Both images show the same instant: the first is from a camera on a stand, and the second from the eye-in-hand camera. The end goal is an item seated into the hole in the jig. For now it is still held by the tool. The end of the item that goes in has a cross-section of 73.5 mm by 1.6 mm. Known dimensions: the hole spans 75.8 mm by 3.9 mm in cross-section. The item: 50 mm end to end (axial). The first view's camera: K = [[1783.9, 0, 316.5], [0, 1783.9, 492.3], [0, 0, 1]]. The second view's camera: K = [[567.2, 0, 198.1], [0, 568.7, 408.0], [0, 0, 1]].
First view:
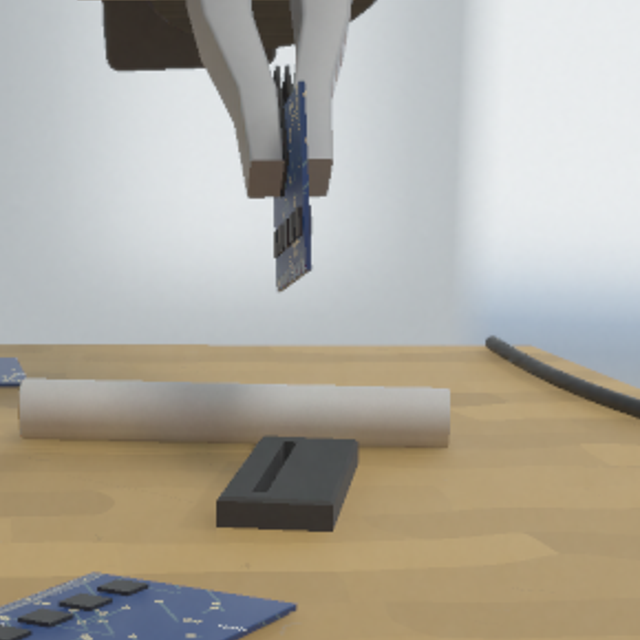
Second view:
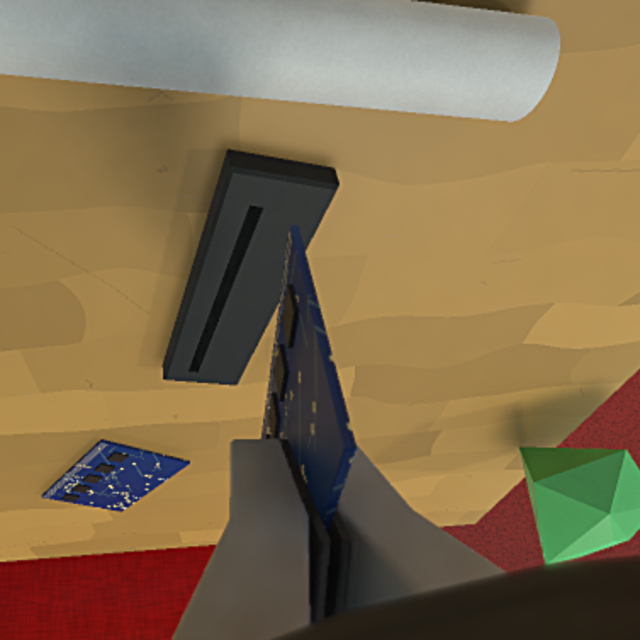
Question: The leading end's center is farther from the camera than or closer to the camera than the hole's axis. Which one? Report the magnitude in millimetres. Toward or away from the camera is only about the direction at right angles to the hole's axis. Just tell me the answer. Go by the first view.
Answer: 31 mm farther

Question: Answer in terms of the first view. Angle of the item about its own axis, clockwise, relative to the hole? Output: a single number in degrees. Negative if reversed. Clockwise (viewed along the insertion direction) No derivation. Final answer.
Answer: -13

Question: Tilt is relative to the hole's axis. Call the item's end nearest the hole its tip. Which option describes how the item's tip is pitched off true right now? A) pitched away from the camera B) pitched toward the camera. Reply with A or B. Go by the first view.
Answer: B

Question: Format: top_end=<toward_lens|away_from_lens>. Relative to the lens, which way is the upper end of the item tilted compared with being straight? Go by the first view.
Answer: top_end=away_from_lens
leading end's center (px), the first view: [293, 282]
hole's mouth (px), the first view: [276, 465]
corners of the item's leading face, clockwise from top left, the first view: [277, 292], [305, 271], [311, 271], [282, 291]
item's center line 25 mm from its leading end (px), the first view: [289, 194]
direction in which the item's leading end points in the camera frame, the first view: [0.04, 1.00, 0.04]
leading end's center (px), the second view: [273, 370]
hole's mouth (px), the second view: [219, 303]
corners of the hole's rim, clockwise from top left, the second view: [249, 205], [263, 207], [198, 372], [187, 371]
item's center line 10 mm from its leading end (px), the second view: [278, 402]
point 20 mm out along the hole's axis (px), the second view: [225, 354]
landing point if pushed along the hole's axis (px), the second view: [250, 226]
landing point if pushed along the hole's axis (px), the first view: [289, 445]
